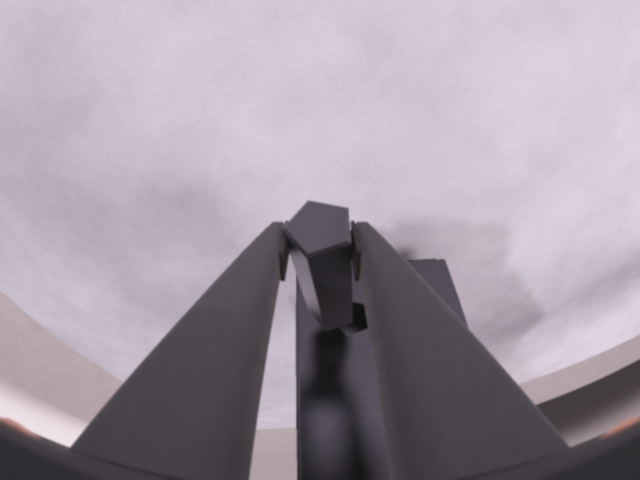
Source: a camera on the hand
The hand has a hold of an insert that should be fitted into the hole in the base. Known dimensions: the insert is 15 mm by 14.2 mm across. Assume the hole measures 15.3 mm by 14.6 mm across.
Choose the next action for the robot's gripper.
Tilt the insert's tail end 3° to the right and 12° away from the viewer, pivoting on its tip. Roll it 3° anticlockwise, as seen from its tail end. Move the insert 7 mm to the right and 3 mm away from the viewer. Then guide it straight in.
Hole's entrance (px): [352, 316]
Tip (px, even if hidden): [332, 310]
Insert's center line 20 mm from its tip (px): [328, 285]
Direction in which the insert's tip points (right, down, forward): [0.09, 0.54, 0.83]
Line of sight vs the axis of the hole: 32°
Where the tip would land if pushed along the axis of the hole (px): [332, 323]
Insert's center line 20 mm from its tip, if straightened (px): [333, 272]
